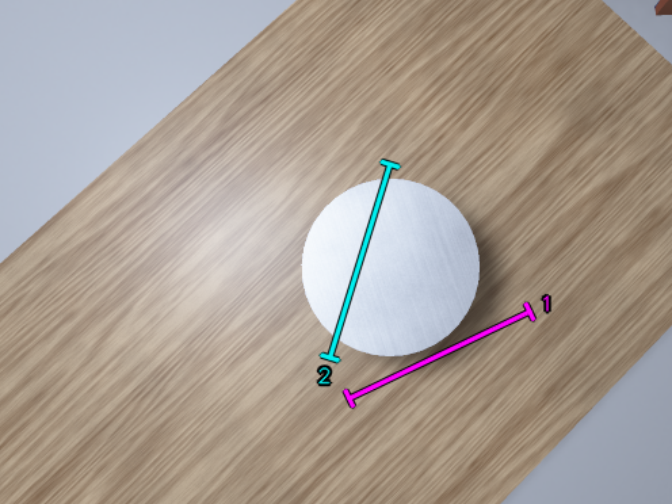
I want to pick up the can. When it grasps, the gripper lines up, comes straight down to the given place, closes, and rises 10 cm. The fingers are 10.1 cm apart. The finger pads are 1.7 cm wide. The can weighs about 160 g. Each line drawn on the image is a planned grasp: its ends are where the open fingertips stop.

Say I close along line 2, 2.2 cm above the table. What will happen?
It's held firmly, and lifts cleanly.
